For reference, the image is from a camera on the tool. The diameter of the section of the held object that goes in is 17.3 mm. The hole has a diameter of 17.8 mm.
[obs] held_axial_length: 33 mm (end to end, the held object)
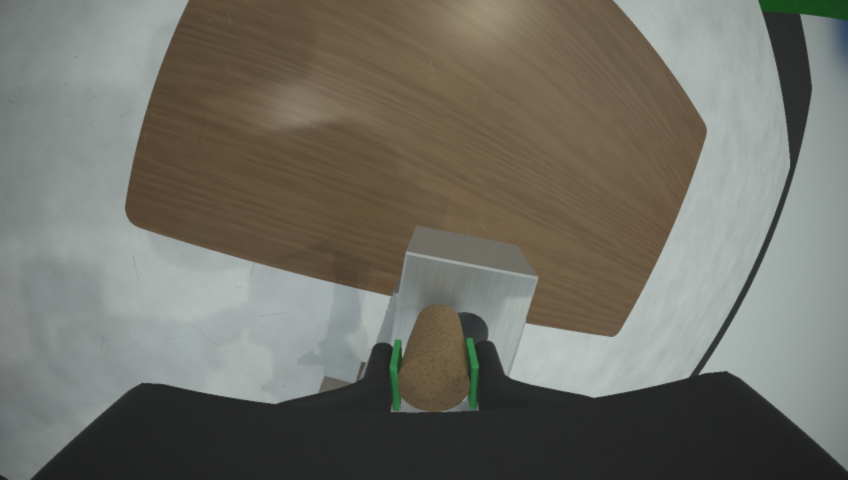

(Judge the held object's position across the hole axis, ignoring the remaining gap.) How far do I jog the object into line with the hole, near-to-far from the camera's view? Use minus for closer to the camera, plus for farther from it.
+7 mm

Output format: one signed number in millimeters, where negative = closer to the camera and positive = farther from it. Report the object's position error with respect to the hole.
-7

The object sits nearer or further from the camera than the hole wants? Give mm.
Nearer, 7 mm.

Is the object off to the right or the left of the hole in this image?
The left

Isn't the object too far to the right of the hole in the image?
No

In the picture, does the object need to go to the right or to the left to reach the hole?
It needs to go to the right.
